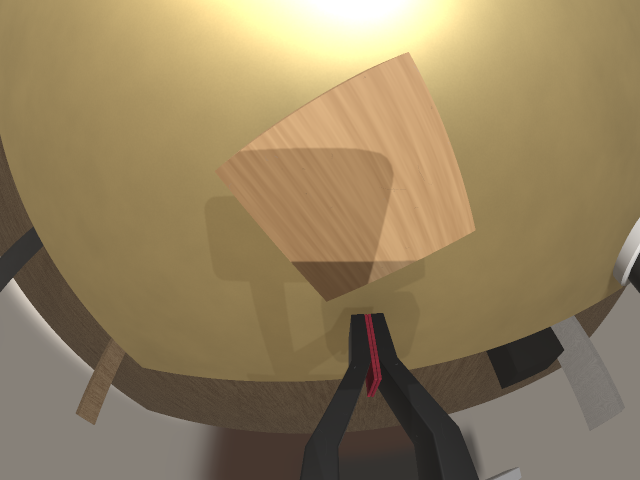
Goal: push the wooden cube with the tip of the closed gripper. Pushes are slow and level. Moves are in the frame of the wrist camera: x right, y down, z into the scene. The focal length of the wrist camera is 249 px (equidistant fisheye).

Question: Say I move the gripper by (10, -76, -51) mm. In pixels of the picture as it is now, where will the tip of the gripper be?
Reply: (422, 145)

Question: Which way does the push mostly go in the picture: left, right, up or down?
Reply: up

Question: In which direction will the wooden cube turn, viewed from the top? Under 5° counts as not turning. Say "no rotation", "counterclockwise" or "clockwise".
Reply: counterclockwise

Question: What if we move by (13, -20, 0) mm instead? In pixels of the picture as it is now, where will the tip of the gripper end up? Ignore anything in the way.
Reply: (390, 289)
